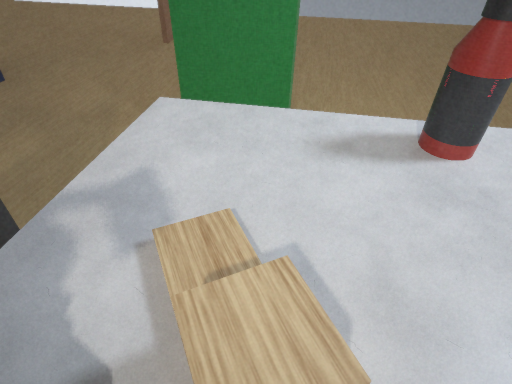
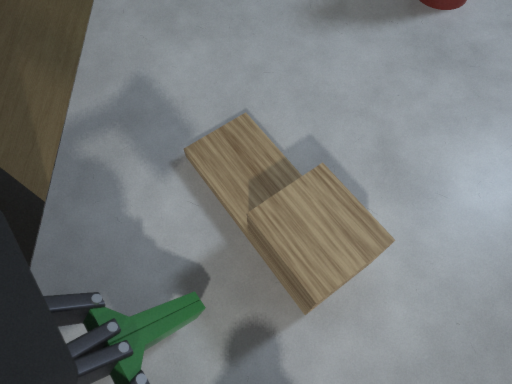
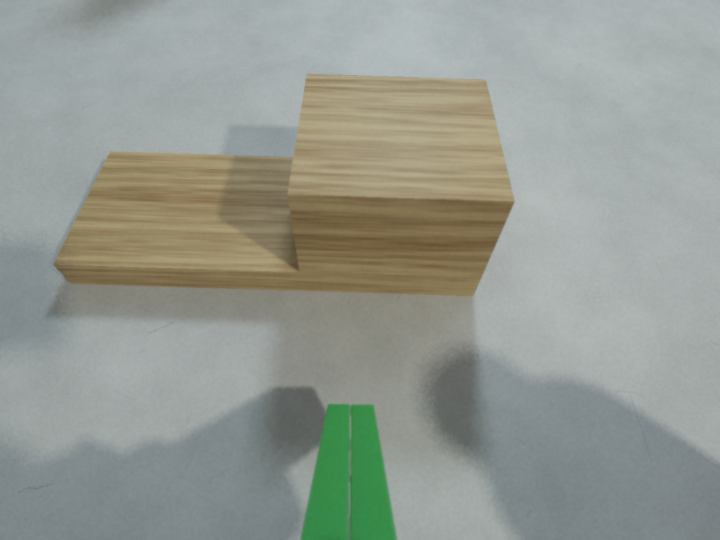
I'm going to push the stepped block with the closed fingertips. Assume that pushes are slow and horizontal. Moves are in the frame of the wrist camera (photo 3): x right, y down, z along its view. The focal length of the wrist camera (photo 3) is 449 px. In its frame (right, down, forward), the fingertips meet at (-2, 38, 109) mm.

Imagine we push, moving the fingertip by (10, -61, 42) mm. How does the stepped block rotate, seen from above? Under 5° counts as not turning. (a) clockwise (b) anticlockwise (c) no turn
b

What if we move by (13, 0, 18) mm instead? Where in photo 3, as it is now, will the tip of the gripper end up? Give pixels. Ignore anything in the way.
(397, 404)

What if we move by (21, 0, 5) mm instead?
(432, 419)

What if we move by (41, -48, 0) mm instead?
(521, 226)

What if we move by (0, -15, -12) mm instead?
(349, 375)
